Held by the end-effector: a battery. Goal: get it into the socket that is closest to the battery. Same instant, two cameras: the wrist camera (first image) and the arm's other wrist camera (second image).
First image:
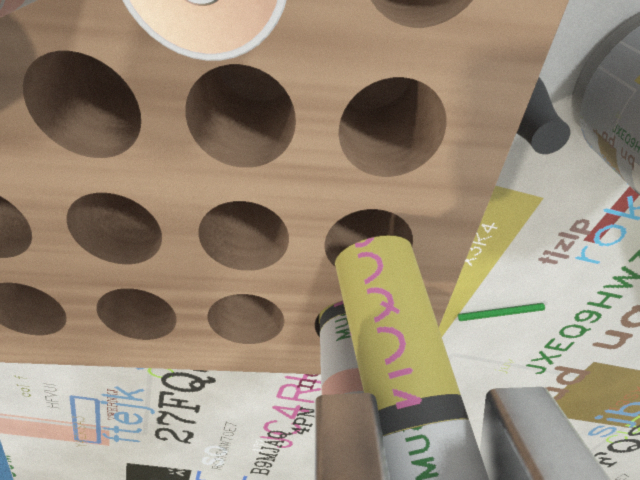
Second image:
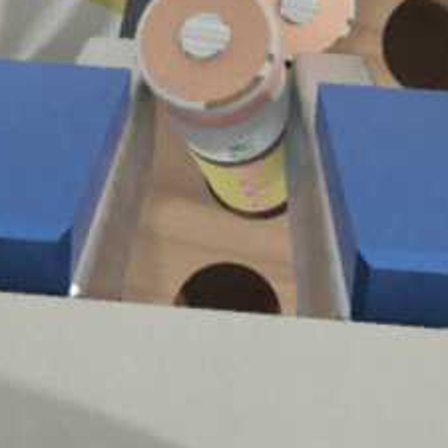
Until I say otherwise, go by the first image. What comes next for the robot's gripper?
Swing the battery's tail end 5.5° left and 20.8° to the near side, pivoting on its tip. Then push it straight in.
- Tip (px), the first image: (372, 255)
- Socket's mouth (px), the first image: (368, 244)
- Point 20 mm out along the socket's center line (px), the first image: (378, 307)
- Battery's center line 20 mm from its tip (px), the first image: (395, 336)
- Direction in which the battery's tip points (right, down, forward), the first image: [-0.17, -0.84, 0.51]
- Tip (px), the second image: (254, 163)
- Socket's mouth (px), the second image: (257, 164)
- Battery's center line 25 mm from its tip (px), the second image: (239, 126)
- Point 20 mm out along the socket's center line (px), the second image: (261, 178)
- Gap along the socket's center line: 3.2 mm
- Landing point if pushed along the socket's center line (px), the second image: (253, 161)
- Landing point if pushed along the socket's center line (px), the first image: (371, 246)
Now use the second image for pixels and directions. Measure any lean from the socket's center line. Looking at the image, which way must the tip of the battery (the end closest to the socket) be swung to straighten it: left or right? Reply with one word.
left
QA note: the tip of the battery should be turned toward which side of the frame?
Left
